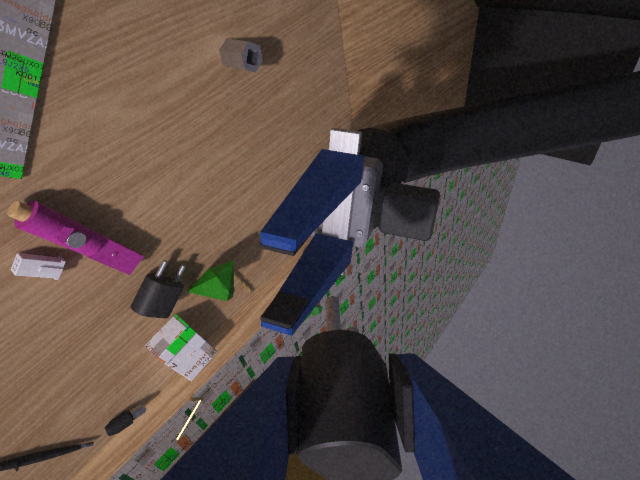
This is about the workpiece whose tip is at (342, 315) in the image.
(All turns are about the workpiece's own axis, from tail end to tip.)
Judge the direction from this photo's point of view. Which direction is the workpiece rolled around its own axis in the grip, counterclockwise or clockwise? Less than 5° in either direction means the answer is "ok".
Counterclockwise
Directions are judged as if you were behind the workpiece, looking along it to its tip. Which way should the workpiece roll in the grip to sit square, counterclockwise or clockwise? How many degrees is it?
21° clockwise
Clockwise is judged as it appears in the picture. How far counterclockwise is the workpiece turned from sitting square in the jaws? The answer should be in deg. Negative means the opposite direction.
21
